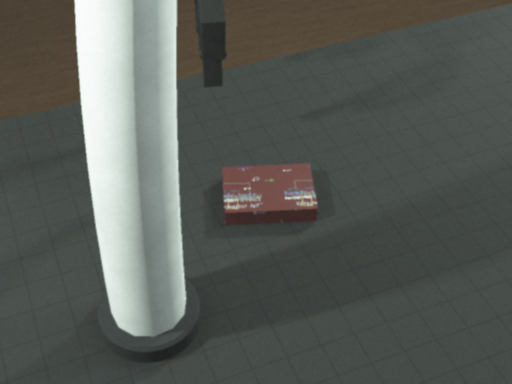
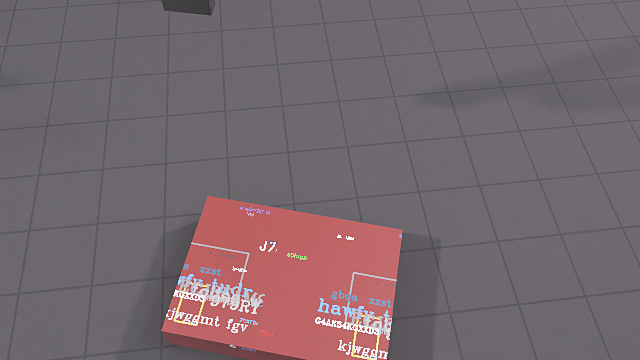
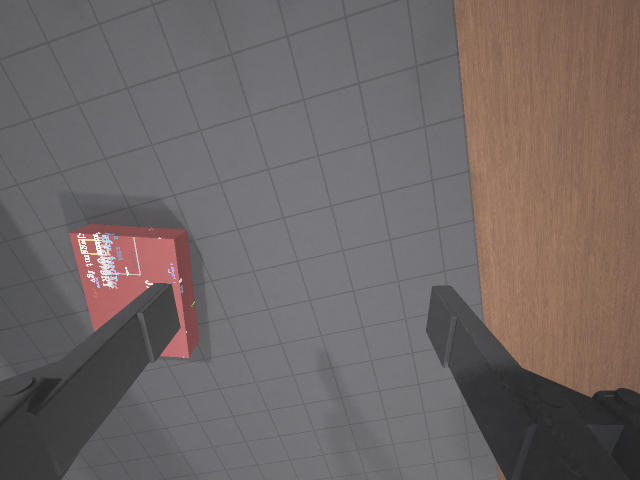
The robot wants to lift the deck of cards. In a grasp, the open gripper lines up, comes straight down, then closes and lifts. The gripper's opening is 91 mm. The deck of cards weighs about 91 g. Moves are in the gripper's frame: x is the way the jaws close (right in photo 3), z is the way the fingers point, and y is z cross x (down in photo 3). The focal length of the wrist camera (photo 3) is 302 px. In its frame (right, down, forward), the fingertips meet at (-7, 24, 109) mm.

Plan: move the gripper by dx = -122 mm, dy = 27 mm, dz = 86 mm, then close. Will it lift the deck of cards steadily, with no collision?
Yes.

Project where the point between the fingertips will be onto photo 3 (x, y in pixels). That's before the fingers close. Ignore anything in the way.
(132, 268)

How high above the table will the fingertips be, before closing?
12 mm

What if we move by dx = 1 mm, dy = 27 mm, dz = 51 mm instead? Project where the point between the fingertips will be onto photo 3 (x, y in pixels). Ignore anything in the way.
(312, 297)

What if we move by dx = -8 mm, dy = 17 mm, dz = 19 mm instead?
(287, 315)

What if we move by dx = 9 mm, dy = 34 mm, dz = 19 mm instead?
(327, 348)

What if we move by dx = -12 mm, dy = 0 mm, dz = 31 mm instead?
(281, 269)
